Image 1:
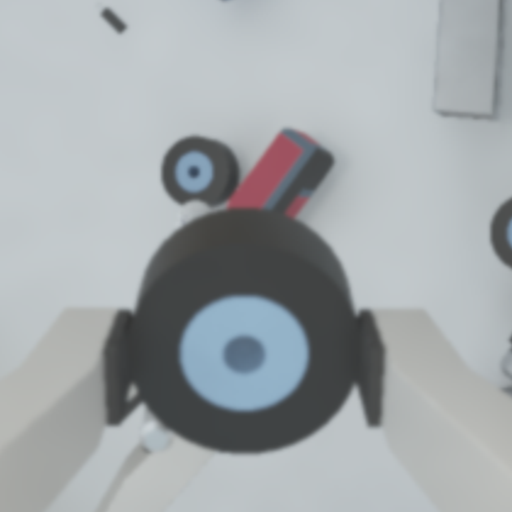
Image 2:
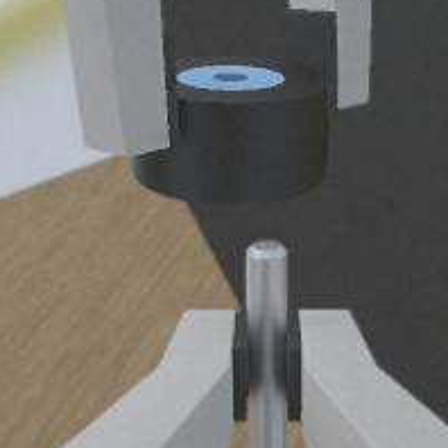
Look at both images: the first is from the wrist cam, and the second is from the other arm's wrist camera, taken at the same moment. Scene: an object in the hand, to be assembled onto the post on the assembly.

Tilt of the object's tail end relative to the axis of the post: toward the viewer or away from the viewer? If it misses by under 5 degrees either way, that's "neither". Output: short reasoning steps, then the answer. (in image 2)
Leading end at [229, 171]
10 mm back along its center line: [229, 122]
If it were straight, that would be at [228, 121]
The difference has a component of 0.5 px toward the viewer
At about 1.24 px/mm, that's 0.5 / 1.24 = 0.4 mm
Its tail end leans asin(0.4 / 10) = 2° that way, so its leading end points away from the viewer
=> neither

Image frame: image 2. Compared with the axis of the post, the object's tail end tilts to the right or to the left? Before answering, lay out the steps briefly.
Leading end at [229, 171]
10 mm back along its center line: [229, 122]
If it were straight, that would be at [228, 121]
The difference has a component of 1.8 px to the right
At about 5.31 px/mm, that's 1.8 / 5.31 = 0.3 mm
Its tail end leans asin(0.3 / 10) = 2° that way, so its leading end points to the left
=> right

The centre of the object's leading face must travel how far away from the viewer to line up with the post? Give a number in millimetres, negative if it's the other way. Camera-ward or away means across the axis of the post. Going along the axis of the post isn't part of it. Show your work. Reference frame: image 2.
Image 2: leading end at [229, 171], post at [266, 245]
Image 1: leading end at [244, 307], post at [156, 439]
Let g be the gap along the axis, d the offset away from image 2's camera, and s the offset to the right in image 2
s ≈ -6.4 mm
In image 2 it looks 14.2 mm out along the axis: 0.93 g + 0.36 d + 0.01 s = 14.2
In image 1 it looks -25.4 mm out along the axis: 0.48 g - 0.75 d + 0.46 s = -25.4
Solving: g = 3.0 mm, d = 31.9 mm
=> -31.9

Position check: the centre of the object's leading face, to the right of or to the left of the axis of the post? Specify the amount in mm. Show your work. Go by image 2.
Leading end at [229, 171], post at [266, 245]
Gap along the axis ≈ 2.9 mm
Pushed straight on, it lands at [229, 186]
Its miss has a component of 36.3 px to the left
Scale that way ≈ 5.65 px/mm
Offset = 36.3 / 5.65 = 6.4 mm
=> 6.4 mm left

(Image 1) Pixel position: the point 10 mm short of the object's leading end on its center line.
[244, 331]

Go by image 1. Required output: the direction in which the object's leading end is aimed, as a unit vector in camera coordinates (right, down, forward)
[0.06, -0.37, 0.93]

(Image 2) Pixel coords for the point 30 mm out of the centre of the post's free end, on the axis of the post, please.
[265, 61]

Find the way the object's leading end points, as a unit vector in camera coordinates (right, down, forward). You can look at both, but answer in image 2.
[-0.02, 0.89, 0.45]

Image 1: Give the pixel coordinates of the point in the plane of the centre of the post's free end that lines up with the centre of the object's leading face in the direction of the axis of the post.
[245, 301]
